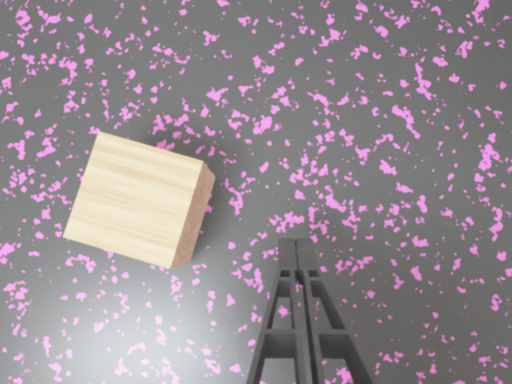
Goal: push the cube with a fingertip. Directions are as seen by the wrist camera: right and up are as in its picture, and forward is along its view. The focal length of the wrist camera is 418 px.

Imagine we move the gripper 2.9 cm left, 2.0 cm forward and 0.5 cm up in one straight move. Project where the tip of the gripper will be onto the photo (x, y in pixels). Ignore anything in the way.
(224, 228)

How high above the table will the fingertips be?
1.6 cm

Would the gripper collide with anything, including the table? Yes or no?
No

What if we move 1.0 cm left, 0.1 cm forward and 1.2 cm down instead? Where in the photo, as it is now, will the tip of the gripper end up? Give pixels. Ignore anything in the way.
(270, 275)

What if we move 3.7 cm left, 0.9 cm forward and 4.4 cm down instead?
(202, 350)

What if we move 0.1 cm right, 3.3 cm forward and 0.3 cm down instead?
(290, 244)

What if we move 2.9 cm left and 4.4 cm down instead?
(220, 357)

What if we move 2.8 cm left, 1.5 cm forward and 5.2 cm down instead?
(227, 364)

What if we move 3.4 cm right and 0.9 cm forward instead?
(375, 243)
